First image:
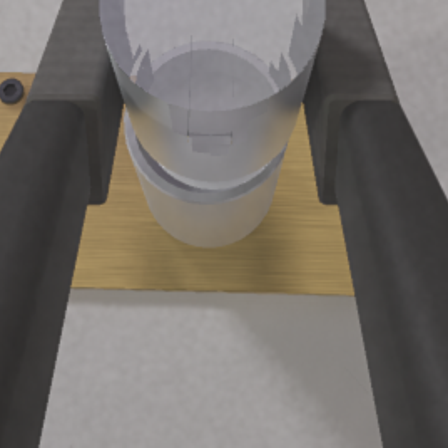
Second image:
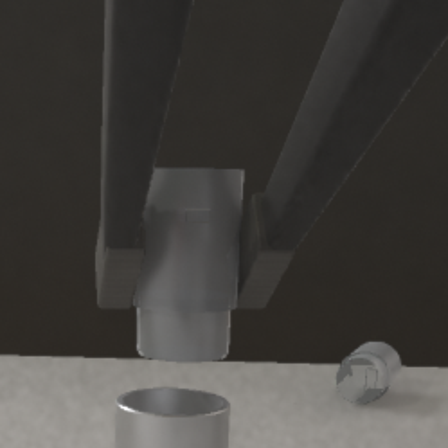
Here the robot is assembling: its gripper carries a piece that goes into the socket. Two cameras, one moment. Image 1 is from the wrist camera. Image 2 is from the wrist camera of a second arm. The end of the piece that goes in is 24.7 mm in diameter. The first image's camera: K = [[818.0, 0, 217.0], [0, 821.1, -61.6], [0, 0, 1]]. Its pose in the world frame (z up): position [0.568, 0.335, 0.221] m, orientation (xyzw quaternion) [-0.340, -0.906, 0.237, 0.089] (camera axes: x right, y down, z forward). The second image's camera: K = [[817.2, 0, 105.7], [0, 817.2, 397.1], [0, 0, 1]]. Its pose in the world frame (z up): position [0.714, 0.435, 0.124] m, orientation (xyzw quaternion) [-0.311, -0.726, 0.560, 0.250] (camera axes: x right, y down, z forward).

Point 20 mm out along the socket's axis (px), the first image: (206, 82)
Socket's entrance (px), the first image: (207, 118)
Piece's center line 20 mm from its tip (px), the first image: (213, 79)
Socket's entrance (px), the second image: (172, 400)

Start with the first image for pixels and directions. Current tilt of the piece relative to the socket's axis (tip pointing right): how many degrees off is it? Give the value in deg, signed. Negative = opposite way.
0.0
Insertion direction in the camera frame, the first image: [0.00, 0.49, 0.87]
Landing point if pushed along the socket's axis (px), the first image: (214, 141)
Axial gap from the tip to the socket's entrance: 14 mm
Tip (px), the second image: (182, 353)
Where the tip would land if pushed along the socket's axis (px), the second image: (180, 404)
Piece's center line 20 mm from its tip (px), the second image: (185, 279)
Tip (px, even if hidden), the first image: (213, 118)

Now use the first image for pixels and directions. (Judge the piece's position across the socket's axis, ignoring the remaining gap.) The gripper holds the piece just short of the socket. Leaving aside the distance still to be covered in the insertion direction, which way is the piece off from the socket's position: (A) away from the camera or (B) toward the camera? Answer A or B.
B
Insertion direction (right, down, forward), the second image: [-0.01, 0.97, 0.25]
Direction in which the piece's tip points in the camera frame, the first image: [0.00, 0.49, 0.87]

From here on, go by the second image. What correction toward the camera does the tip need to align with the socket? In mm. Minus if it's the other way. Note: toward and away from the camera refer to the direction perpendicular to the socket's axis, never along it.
-4
